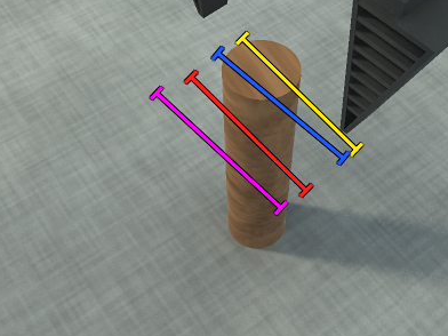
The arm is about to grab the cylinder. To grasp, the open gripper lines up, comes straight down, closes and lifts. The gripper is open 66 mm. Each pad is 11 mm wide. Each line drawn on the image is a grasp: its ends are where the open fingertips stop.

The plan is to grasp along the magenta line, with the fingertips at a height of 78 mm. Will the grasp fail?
Yes.
